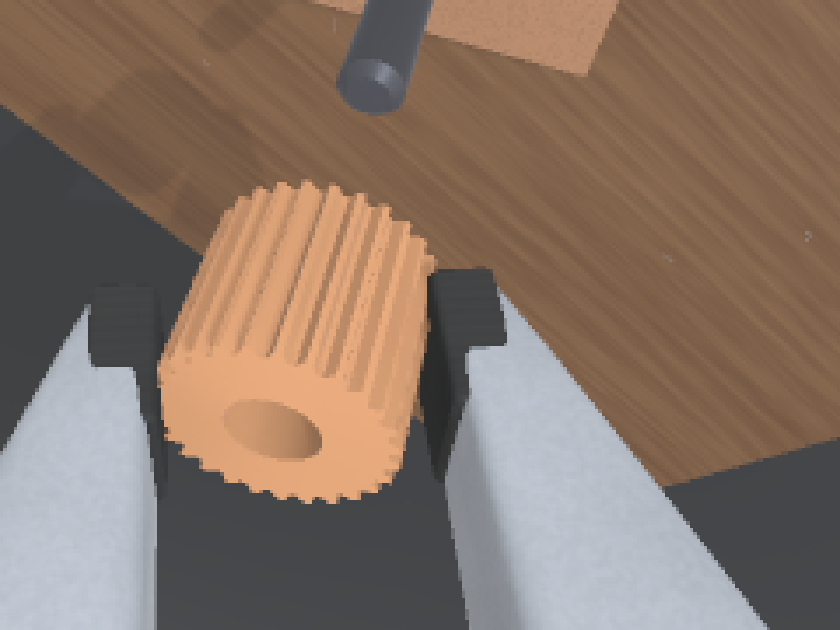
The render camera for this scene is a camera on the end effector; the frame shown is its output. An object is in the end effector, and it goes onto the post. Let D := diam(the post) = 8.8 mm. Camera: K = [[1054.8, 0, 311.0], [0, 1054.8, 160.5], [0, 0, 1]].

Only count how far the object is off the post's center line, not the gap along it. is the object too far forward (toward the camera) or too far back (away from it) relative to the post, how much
too far back, 8 mm
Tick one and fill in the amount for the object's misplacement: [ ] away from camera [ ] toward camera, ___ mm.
Away from camera, 8 mm
